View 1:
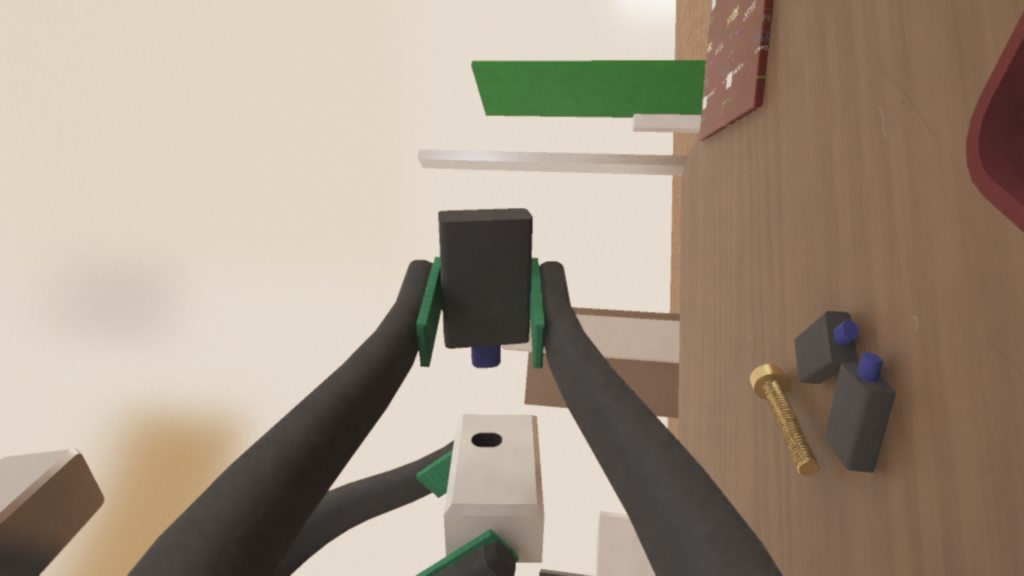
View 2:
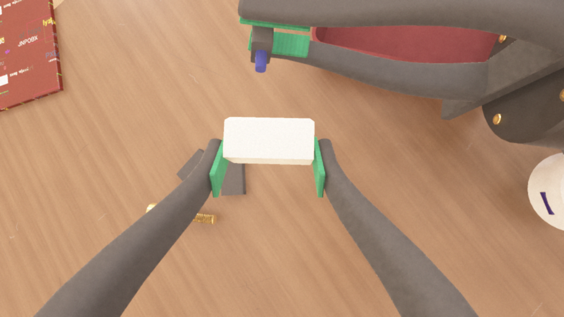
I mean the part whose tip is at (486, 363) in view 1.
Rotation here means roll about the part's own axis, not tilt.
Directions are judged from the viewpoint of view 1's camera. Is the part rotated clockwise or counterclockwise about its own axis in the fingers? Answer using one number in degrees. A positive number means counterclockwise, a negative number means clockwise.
+10
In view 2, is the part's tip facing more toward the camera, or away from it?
toward
